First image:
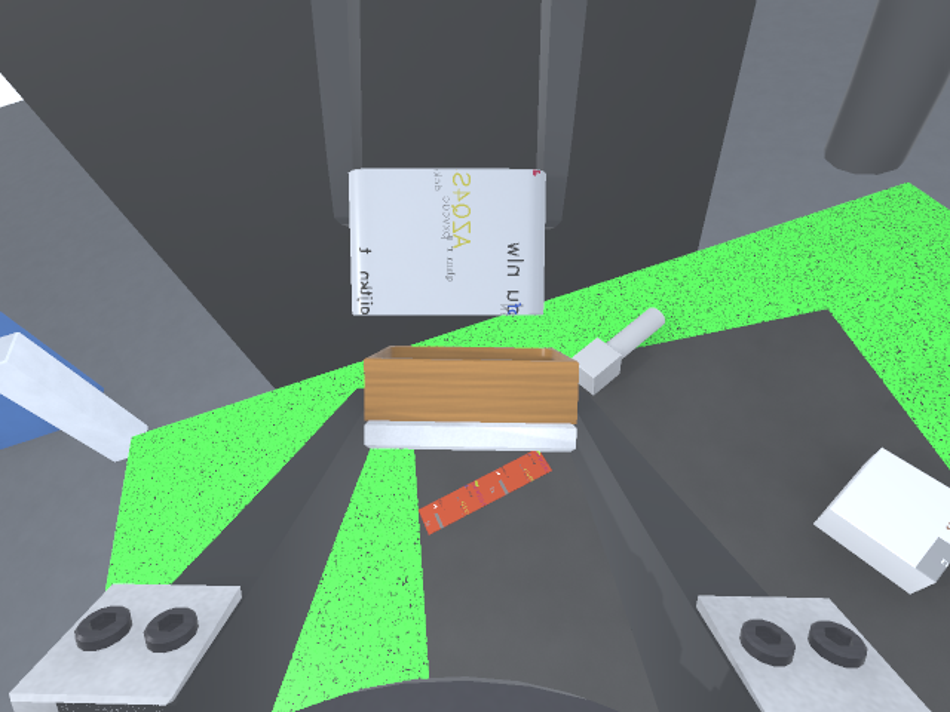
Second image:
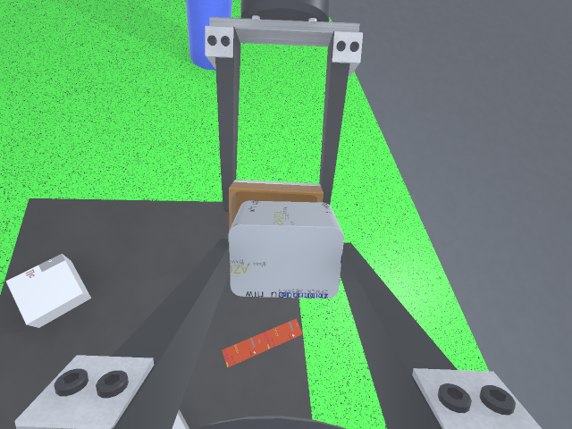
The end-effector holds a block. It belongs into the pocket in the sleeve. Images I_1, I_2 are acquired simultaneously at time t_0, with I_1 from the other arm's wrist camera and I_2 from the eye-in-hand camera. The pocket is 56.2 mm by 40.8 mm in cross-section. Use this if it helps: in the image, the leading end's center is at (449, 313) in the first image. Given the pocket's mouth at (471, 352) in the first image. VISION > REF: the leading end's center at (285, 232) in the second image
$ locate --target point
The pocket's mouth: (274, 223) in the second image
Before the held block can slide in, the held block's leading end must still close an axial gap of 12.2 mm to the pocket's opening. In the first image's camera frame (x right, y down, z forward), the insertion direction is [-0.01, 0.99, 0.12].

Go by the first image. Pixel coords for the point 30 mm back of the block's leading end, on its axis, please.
(448, 216)
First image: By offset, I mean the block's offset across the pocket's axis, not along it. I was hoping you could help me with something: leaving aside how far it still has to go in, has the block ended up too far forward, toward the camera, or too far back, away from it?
back
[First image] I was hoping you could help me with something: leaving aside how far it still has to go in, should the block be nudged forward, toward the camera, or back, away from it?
forward
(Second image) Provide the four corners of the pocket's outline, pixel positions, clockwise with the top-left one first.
(231, 190), (320, 195), (315, 254), (231, 249)
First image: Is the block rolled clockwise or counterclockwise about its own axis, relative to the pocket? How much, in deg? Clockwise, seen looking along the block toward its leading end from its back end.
Counterclockwise, 1°
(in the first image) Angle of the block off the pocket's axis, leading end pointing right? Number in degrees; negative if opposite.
+1
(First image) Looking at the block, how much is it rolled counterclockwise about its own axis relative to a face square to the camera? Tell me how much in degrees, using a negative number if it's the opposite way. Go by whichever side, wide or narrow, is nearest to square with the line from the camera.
-1
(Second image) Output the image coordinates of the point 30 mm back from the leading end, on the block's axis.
(285, 254)
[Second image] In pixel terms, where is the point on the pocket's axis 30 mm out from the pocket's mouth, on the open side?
(272, 242)
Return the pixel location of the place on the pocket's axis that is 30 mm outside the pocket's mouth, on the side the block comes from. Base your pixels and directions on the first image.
(472, 256)
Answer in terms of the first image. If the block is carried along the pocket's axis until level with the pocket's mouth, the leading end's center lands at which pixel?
(448, 351)
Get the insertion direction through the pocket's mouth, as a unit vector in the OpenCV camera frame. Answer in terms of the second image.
[0.03, -0.35, 0.94]
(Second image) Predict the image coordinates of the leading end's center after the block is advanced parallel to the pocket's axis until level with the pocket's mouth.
(285, 225)
